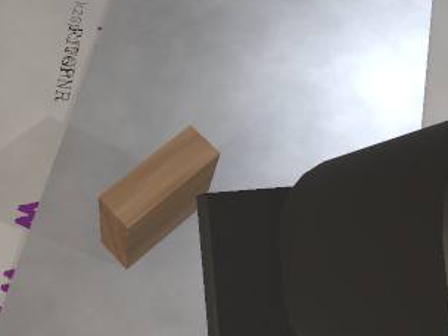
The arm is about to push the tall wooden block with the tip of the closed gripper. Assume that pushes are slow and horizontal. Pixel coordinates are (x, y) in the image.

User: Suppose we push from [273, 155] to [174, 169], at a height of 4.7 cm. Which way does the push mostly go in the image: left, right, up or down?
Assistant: left

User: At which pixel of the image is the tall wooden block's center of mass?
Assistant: [156, 200]

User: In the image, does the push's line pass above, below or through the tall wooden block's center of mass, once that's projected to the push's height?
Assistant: Above it

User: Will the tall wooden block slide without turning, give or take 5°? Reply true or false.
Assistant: false
